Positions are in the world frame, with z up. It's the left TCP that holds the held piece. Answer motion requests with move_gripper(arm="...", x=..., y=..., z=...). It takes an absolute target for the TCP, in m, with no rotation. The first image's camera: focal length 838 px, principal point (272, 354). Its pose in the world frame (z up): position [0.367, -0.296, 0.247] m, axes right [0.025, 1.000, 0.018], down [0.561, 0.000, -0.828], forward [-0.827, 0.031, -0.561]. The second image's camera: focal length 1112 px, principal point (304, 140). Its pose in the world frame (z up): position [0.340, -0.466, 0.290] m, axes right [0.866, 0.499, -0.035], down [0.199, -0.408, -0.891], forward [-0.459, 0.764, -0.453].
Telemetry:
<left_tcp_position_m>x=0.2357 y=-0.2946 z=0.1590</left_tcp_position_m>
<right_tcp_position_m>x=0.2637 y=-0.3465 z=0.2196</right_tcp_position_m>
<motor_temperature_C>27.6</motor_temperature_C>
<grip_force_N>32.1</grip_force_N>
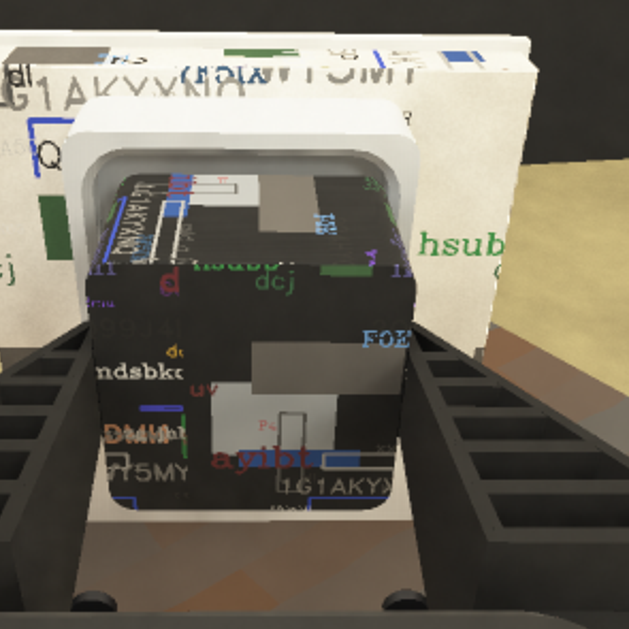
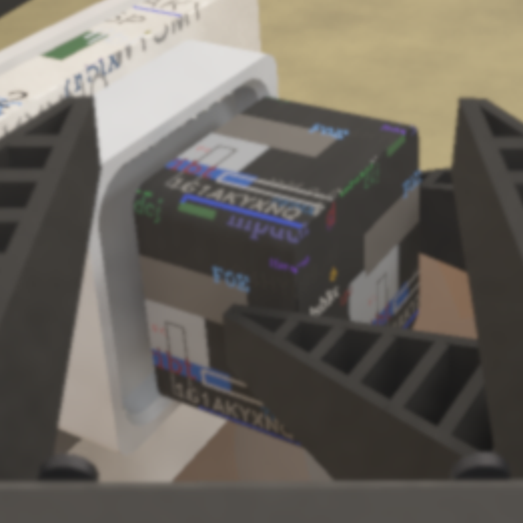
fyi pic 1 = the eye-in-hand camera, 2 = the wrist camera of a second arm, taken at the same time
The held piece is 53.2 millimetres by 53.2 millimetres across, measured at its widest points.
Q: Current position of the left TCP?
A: x=0.2357 y=-0.2946 z=0.1590
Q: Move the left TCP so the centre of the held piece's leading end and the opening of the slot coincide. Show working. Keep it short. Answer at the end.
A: Now at x=0.2357 y=-0.2946 z=0.1590
Move by x=-0.0030 y=-0.0021 z=-0.0012
x: 0.2357 - 0.0030 = 0.2327
y: -0.2946 - 0.0021 = -0.2967
z: 0.1590 - 0.0012 = 0.1578
Answer: move_gripper(arm="left", x=0.2327, y=-0.2967, z=0.1578)
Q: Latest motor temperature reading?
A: 27.6 C
